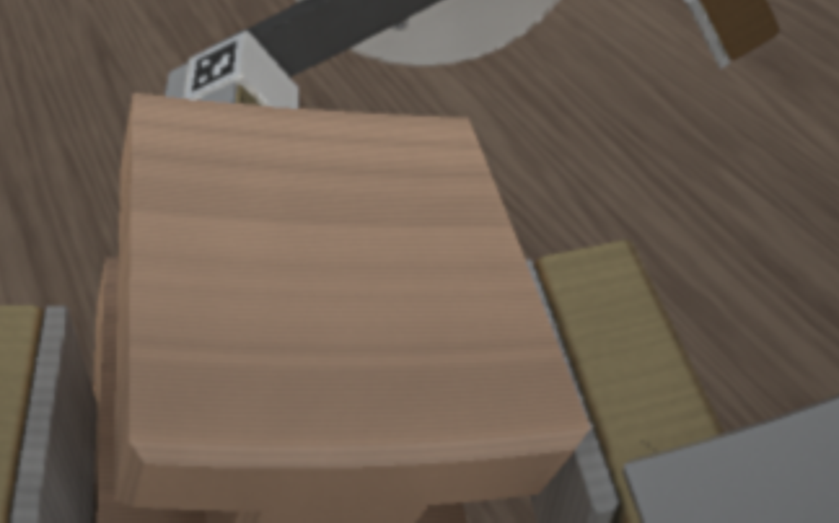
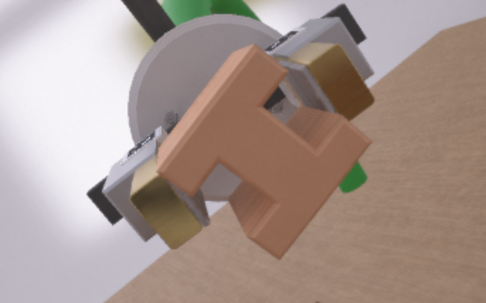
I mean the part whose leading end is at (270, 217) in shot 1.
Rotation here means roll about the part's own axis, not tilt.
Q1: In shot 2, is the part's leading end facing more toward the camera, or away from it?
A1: toward
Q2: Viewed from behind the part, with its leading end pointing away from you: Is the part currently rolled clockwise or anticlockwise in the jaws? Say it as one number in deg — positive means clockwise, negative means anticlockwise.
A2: 16
